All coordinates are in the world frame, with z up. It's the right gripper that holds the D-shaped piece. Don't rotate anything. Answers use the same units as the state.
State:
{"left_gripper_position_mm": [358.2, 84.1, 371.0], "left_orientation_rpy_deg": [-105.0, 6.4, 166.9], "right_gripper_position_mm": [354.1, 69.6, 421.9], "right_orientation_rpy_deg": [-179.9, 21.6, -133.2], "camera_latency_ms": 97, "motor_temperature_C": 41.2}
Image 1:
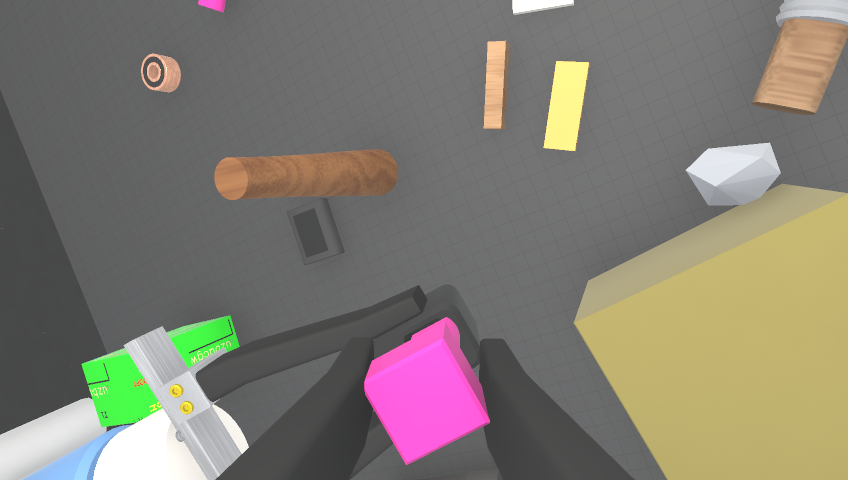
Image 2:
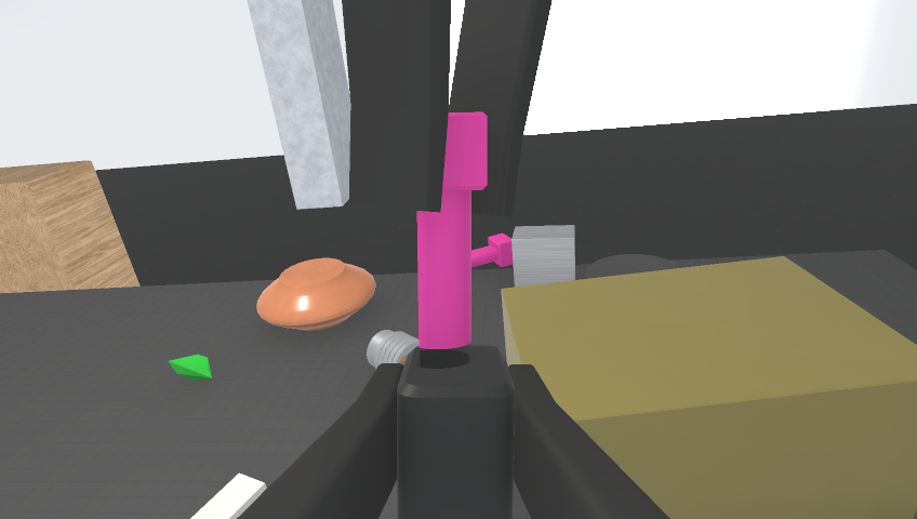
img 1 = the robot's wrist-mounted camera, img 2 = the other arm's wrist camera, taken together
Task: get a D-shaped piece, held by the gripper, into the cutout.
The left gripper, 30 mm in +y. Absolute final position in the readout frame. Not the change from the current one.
[358.2, 114.1, 371.0]
